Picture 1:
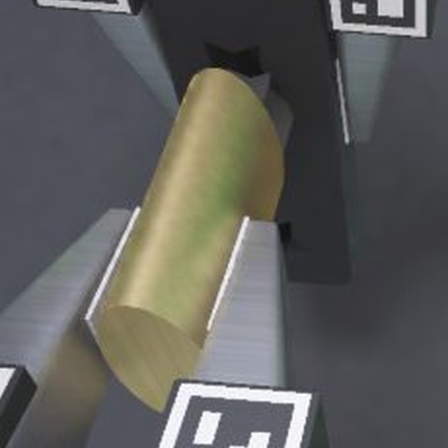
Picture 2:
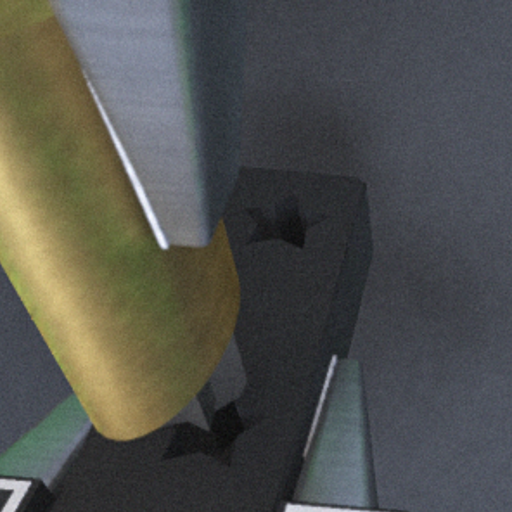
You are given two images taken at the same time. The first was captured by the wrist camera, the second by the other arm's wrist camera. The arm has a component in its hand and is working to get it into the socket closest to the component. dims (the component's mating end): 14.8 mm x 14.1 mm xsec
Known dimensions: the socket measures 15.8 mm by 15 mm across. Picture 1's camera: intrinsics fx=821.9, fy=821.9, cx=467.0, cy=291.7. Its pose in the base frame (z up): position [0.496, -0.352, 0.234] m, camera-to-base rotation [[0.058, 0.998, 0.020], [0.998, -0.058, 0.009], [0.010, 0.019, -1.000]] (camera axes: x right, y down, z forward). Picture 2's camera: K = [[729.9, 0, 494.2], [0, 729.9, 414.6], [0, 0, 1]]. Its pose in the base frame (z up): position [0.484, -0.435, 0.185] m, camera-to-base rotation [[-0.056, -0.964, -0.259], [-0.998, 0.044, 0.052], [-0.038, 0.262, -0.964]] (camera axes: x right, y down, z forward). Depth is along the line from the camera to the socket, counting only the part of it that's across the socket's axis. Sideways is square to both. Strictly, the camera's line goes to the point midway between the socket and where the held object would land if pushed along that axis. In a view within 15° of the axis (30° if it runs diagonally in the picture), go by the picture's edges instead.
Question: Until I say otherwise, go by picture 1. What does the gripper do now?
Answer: Swing the component's rear end 4° toward the camera, pivoting on its tip. Shift the component 0.36 cm left and 0.15 cm toward the camera. Then push it straight in.
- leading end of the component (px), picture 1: (253, 92)
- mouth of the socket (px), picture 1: (237, 74)
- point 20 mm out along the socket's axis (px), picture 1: (208, 151)
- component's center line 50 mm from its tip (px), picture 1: (177, 329)
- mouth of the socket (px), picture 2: (209, 424)
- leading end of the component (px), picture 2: (195, 403)
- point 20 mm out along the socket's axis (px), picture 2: (165, 329)
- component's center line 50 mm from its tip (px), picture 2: (57, 47)
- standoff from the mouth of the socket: 0.09 cm
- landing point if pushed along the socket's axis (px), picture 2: (197, 407)
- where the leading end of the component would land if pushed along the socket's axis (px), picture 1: (255, 88)

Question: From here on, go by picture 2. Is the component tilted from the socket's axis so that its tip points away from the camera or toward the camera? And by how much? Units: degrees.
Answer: toward, 3°

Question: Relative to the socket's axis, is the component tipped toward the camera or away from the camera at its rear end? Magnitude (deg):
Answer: away, 3°
